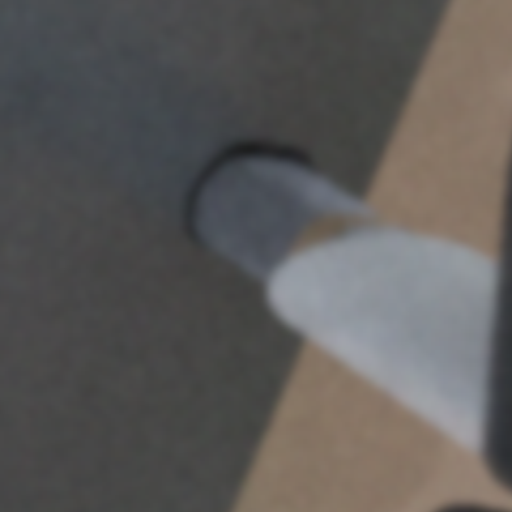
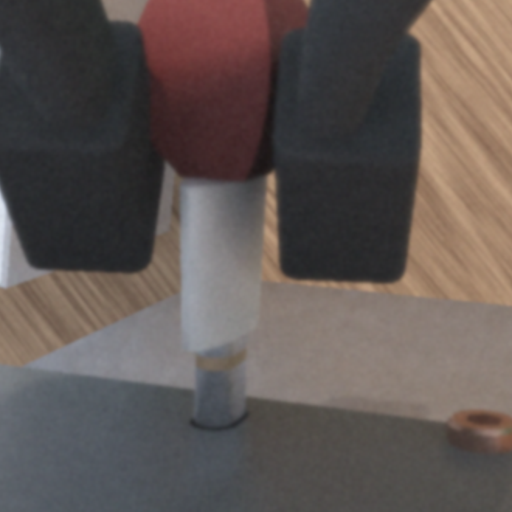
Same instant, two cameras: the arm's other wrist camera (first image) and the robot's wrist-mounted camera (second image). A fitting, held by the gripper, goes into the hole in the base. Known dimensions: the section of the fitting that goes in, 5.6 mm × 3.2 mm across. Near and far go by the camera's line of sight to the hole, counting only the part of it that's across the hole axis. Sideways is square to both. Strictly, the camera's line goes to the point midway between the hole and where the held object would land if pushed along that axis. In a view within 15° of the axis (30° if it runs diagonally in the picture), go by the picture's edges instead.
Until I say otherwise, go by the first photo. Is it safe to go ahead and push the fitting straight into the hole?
Yes. It's lined up and straight, so guide it straight in.
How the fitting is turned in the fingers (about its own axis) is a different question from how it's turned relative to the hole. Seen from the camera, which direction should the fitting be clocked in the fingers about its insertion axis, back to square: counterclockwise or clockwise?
counterclockwise
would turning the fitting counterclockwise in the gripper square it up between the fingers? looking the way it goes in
yes
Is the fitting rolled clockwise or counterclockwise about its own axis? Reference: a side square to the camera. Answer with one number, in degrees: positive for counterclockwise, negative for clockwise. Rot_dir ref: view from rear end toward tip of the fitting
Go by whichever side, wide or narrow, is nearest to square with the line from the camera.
15
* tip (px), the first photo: [247, 200]
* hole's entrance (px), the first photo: [250, 196]
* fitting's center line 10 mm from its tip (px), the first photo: [456, 329]
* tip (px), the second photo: [219, 417]
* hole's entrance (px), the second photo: [219, 418]
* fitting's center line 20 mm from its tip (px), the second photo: [226, 173]
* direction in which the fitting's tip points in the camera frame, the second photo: [-0.03, 1.00, 0.06]
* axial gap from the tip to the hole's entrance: 0.2 mm
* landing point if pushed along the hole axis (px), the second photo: [219, 419]
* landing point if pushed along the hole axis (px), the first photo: [244, 198]
